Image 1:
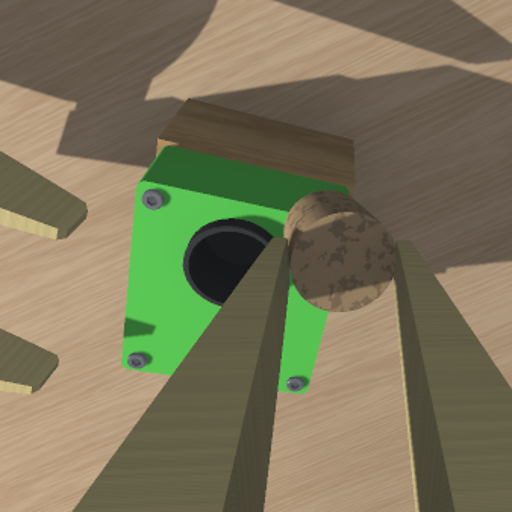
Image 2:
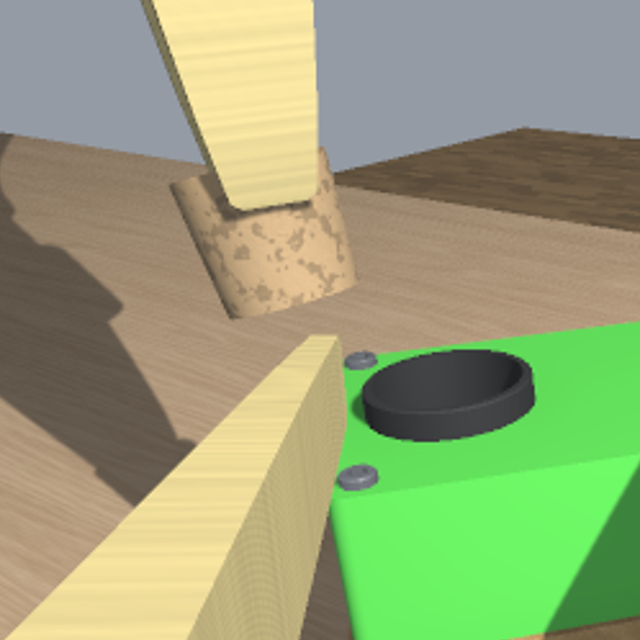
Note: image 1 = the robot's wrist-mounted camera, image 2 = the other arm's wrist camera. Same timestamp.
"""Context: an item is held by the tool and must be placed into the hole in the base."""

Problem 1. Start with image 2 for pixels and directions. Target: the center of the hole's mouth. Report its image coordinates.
(447, 378)

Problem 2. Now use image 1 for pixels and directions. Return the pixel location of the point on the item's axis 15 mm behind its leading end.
(335, 247)

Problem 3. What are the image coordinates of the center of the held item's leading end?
(326, 230)

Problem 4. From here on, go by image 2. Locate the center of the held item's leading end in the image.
(295, 299)

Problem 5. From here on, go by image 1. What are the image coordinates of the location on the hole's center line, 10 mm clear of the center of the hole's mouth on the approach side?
(228, 284)

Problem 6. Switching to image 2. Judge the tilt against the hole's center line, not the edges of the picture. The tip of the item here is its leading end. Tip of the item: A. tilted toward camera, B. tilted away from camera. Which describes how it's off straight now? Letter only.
A

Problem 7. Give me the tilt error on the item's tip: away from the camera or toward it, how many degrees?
Toward the camera, 11°

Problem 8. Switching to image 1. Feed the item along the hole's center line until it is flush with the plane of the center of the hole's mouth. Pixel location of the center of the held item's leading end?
(327, 214)

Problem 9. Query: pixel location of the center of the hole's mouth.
(233, 269)

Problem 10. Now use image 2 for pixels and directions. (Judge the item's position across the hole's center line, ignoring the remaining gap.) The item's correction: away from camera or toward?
Toward the camera.

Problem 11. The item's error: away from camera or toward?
Away from the camera.

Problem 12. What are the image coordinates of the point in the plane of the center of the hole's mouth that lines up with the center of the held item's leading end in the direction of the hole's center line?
(305, 351)

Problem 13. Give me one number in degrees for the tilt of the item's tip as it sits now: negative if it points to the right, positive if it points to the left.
-9°
